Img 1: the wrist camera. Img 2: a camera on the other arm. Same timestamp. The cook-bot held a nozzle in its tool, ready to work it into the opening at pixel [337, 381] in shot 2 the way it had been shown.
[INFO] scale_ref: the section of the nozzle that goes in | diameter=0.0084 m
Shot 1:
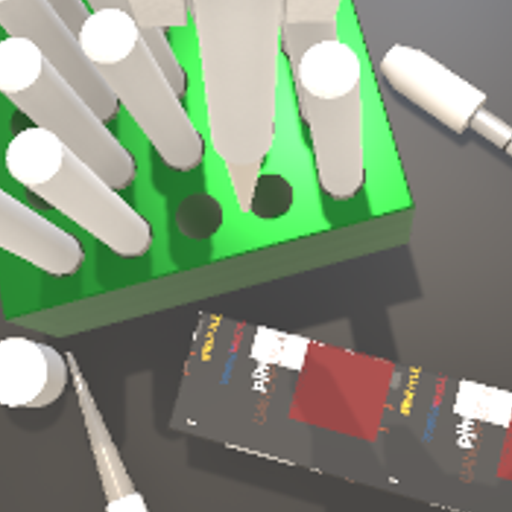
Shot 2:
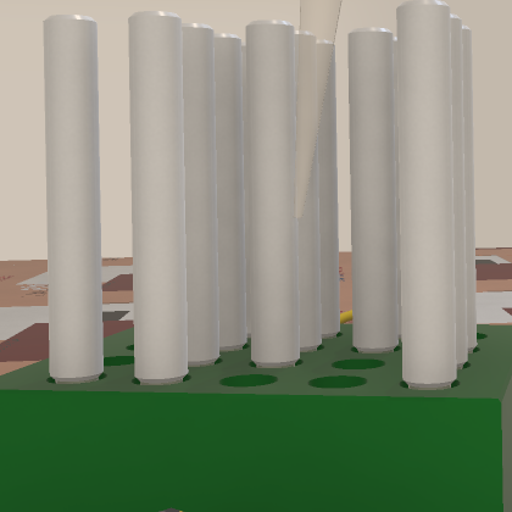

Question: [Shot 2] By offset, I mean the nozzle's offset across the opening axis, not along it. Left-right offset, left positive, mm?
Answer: 7.2 mm

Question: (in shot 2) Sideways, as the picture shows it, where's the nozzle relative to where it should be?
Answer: Too far left

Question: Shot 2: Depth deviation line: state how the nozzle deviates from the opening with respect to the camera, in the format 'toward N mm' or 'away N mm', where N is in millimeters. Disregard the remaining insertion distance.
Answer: toward 8.5 mm

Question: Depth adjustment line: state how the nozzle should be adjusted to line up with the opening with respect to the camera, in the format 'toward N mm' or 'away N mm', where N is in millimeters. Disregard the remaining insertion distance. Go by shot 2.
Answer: away 8.5 mm

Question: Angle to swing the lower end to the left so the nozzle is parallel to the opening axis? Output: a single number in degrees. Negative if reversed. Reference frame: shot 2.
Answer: -7

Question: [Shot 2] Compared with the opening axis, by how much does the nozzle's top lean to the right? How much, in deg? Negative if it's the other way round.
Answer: 7
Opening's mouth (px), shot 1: (269, 196)
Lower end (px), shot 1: (245, 209)
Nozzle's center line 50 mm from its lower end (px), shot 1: (242, 127)
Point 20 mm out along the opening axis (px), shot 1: (261, 175)
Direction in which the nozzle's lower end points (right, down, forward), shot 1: [0.04, 0.22, 0.98]
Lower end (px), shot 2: (297, 217)
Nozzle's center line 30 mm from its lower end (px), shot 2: (314, 60)
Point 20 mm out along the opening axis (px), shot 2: (336, 281)
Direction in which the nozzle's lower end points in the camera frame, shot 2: [-0.11, 0.99, 0.00]
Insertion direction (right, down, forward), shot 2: [0.02, 1.00, 0.00]
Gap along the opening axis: 33.3 mm
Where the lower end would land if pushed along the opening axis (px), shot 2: (300, 392)
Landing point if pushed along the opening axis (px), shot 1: (261, 239)

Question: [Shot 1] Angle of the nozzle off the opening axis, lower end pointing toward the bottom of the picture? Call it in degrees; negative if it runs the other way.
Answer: 3

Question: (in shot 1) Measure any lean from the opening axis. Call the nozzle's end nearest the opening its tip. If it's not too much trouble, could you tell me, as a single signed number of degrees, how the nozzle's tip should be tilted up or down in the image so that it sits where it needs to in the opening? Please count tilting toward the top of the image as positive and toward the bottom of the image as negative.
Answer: +3°
